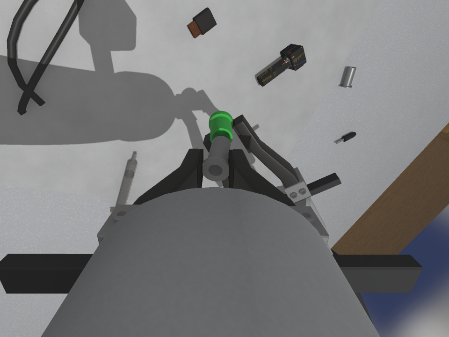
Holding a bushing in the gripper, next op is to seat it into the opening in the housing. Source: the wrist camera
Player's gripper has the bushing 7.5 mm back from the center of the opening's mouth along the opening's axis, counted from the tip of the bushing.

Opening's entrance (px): (221, 138)
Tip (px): (221, 143)
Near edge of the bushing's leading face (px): (221, 135)
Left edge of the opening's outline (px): (212, 138)
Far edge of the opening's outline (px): (221, 146)
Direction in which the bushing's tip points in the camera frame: [0.12, -0.61, 0.79]
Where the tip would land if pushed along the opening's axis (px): (221, 138)
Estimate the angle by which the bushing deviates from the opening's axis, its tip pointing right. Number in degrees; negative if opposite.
8
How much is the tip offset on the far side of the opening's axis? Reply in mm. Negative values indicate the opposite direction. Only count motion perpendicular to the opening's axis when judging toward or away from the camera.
-0.1
